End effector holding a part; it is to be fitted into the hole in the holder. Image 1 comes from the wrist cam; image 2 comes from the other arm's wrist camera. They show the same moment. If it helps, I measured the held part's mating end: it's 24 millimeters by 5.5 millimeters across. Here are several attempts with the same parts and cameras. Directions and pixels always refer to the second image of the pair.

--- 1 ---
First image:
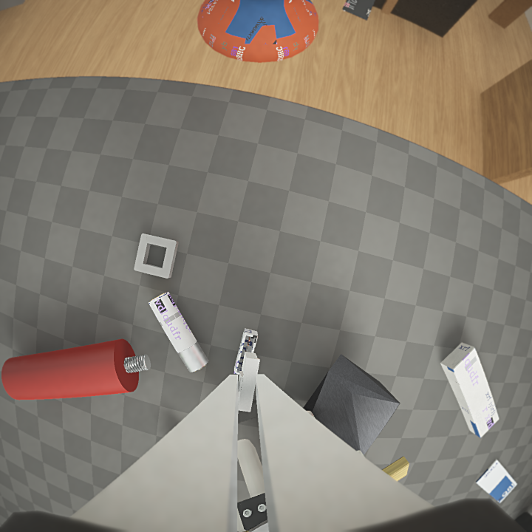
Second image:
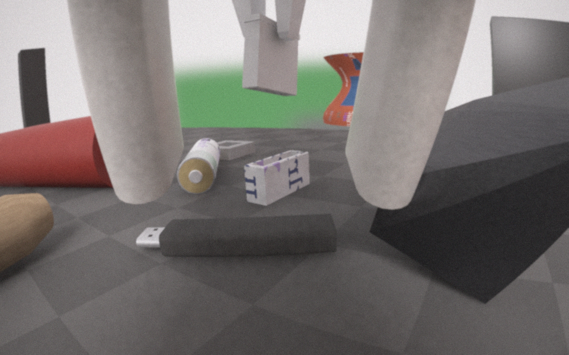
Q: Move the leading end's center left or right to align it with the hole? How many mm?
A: 1.1 mm right
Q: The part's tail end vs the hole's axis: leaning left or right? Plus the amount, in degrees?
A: 5 degrees right
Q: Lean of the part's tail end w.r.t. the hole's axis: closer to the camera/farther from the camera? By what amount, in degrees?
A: 7 degrees farther
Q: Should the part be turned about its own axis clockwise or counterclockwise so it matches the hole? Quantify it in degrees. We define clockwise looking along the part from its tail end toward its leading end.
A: 4 degrees clockwise
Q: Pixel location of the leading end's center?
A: (271, 92)
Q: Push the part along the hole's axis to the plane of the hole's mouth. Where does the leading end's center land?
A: (275, 159)

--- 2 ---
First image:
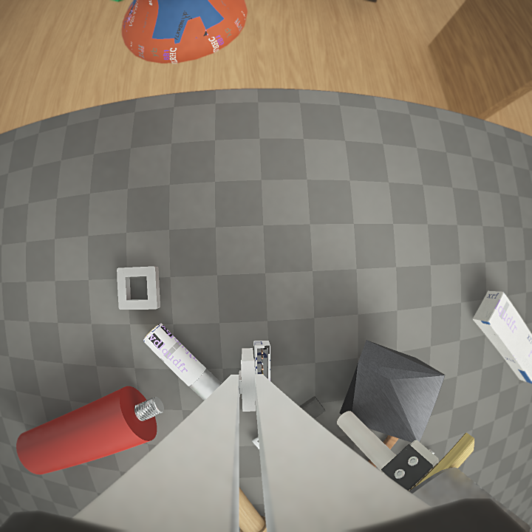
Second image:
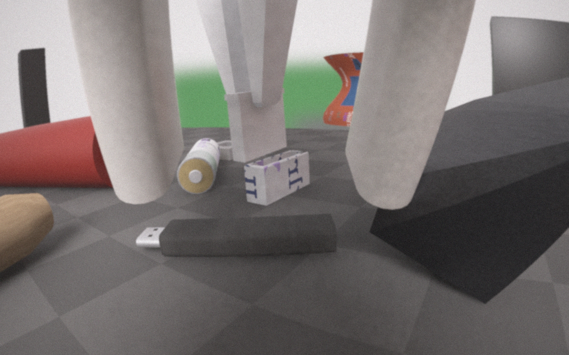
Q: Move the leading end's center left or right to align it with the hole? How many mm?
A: 5.8 mm right
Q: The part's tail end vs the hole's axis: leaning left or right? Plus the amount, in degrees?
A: 1 degree left
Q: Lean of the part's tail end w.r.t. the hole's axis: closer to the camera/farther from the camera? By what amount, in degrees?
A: 2 degrees closer
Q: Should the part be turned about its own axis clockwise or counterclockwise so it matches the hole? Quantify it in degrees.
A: 0 degrees
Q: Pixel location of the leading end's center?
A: (261, 154)
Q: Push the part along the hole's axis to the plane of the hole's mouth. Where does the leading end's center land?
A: (261, 155)

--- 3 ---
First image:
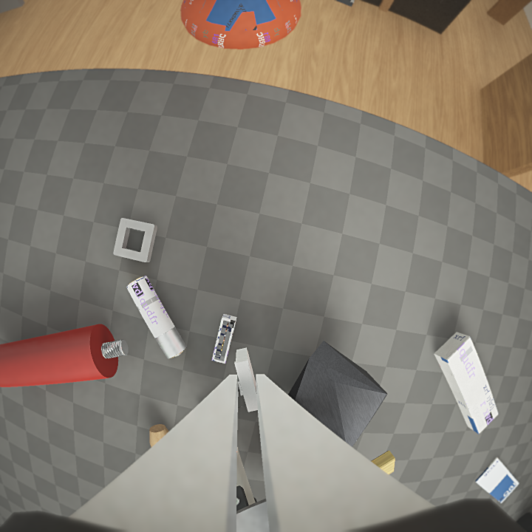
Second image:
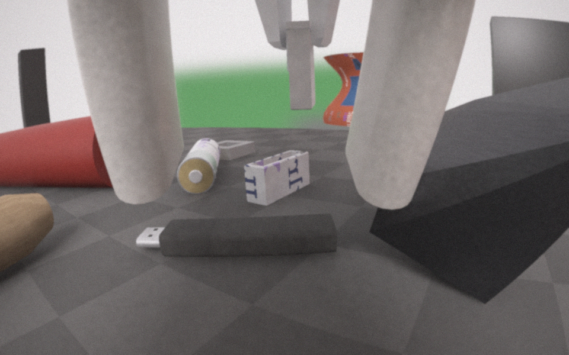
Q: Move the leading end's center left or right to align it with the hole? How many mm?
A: 9.0 mm left
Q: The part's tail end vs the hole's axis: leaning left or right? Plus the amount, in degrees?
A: 1 degree right
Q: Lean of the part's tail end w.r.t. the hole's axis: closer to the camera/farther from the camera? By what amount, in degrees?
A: 1 degree closer
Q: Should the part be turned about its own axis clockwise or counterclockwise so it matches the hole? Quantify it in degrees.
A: 27 degrees clockwise
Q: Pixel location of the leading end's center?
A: (304, 106)
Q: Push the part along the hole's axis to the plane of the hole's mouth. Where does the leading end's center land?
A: (306, 166)

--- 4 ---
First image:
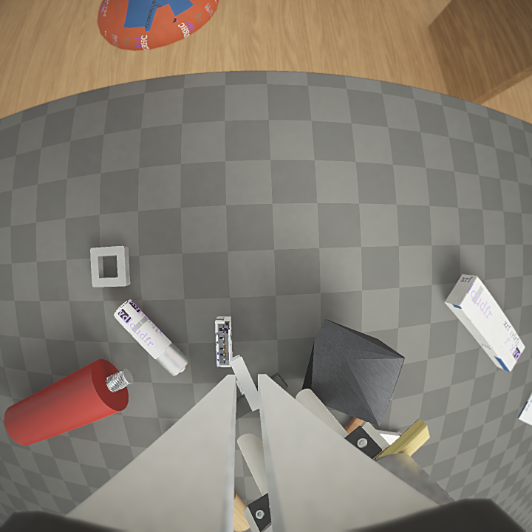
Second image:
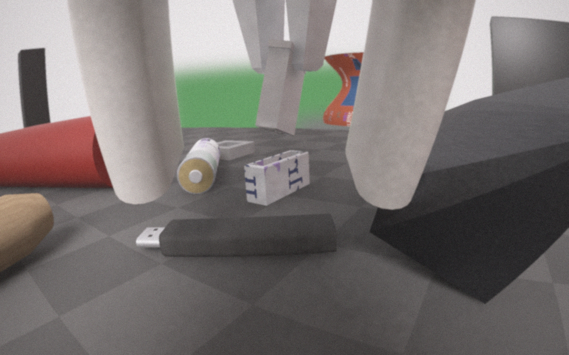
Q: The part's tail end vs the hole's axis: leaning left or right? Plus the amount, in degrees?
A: 13 degrees right
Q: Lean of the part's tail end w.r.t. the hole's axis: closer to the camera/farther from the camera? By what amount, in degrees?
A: 10 degrees farther
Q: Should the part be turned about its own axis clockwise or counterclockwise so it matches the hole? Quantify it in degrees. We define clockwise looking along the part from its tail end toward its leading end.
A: 22 degrees clockwise
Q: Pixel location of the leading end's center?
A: (276, 131)
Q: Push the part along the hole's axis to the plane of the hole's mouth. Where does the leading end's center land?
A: (279, 170)

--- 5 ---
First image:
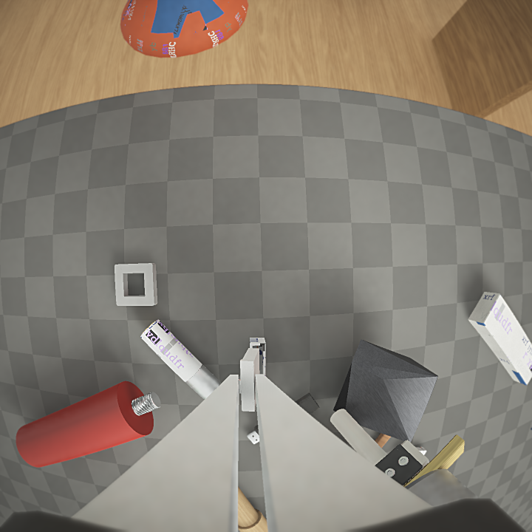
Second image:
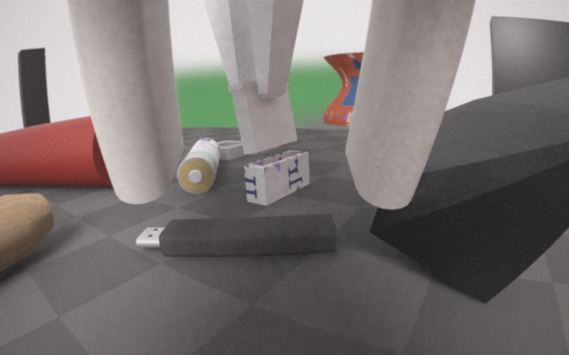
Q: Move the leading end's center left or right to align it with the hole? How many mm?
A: 1.7 mm right
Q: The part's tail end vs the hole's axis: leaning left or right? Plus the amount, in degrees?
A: 8 degrees left
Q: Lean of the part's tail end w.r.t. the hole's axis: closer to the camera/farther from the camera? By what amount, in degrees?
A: 5 degrees farther
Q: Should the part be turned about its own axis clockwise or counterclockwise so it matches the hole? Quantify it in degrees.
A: 1 degree clockwise
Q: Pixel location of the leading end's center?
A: (272, 147)
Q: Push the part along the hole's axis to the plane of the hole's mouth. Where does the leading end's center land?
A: (273, 157)
